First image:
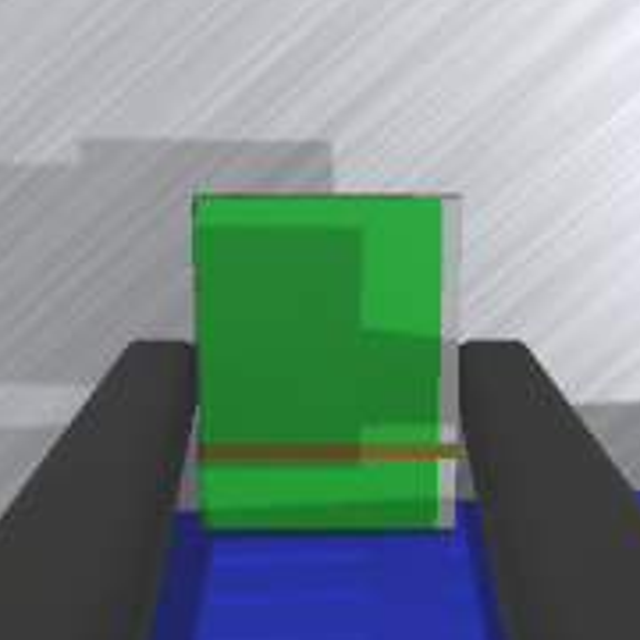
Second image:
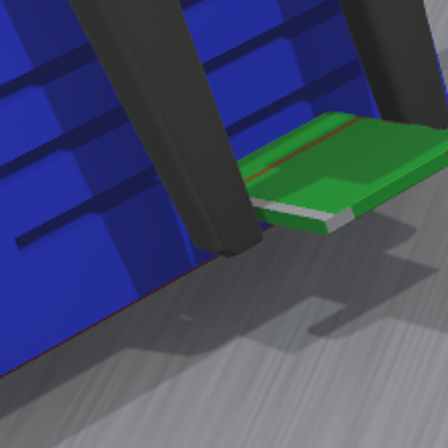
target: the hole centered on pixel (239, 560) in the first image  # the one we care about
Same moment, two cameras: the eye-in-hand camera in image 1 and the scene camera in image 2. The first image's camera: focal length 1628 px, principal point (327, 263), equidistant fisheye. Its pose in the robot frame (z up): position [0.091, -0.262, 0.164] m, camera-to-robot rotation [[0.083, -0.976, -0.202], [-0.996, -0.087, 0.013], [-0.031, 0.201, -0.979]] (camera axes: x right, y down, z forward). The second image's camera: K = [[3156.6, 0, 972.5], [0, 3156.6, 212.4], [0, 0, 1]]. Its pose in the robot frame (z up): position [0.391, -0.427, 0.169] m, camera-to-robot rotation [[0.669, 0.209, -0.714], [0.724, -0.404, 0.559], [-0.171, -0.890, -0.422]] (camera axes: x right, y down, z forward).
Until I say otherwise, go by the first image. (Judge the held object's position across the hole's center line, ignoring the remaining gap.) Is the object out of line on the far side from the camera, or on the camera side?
On the far side from the camera, 3.2 mm.
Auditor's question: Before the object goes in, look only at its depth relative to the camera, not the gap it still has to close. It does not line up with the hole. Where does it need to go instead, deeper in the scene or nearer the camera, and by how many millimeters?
Nearer the camera, 3.2 mm
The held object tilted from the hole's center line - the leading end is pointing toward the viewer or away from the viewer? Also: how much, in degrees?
away, 4 degrees
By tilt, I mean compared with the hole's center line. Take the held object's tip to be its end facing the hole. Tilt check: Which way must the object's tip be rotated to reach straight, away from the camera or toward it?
The tip must be rotated 4° toward the camera.
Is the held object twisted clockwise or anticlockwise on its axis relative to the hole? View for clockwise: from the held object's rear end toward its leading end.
anticlockwise
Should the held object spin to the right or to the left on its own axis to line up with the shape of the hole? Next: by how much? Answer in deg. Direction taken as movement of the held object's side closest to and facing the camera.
left, 2 degrees
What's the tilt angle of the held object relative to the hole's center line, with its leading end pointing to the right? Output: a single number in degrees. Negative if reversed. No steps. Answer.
-3
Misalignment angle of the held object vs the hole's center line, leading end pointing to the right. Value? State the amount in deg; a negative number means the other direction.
-3
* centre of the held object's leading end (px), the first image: (327, 525)
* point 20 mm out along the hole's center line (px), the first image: (224, 353)
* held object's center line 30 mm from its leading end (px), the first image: (327, 217)
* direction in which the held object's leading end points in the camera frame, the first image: [0.00, 0.96, 0.27]
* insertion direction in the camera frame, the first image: [0.05, 0.98, 0.20]
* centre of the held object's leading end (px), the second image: (258, 157)
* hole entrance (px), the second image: (290, 103)
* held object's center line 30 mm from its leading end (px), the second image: (393, 182)
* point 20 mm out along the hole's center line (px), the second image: (388, 124)
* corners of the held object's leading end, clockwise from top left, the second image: (180, 191), (327, 110), (333, 124), (185, 205)
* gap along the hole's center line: 1.7 mm
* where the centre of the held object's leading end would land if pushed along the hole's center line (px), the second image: (249, 155)
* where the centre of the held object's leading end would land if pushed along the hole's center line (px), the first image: (328, 542)
